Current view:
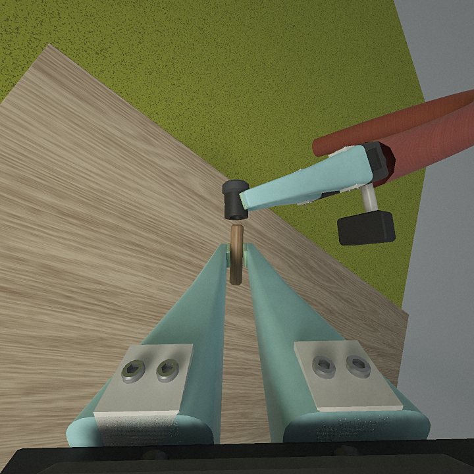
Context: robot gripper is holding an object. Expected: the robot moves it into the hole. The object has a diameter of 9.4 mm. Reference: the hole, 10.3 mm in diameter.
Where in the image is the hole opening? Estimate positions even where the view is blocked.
(236, 217)
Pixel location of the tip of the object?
(237, 224)
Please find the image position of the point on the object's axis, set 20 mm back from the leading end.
(236, 251)
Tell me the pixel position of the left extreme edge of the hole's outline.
(229, 218)
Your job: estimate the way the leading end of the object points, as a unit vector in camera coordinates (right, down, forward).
[0.03, -1.00, 0.03]
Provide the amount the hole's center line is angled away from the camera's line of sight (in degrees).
78 degrees
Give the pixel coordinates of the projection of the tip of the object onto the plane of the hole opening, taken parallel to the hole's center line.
(237, 218)
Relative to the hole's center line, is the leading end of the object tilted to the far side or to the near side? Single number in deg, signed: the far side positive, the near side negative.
-6
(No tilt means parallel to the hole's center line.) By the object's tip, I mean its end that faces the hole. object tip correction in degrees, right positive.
-3
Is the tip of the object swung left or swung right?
It's swung right.
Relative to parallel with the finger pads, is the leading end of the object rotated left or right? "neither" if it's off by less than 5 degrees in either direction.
neither
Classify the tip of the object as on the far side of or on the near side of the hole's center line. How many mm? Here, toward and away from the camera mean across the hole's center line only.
Unclear from this view: probably between 4 mm to the near side and 12 mm to the far side. A closer look or another angle would help.
